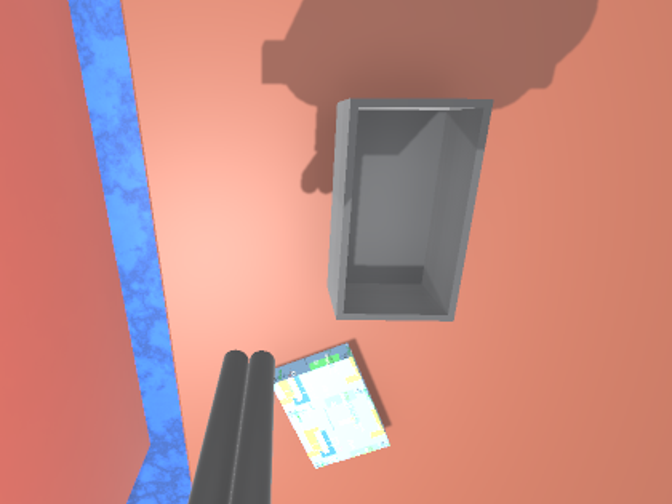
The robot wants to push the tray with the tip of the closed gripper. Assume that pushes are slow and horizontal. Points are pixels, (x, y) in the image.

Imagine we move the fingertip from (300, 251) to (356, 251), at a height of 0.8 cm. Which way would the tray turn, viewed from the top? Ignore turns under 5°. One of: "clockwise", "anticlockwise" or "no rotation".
anticlockwise

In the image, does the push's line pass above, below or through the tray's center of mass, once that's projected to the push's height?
Below it

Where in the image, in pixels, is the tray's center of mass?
(392, 208)

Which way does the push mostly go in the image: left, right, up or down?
right
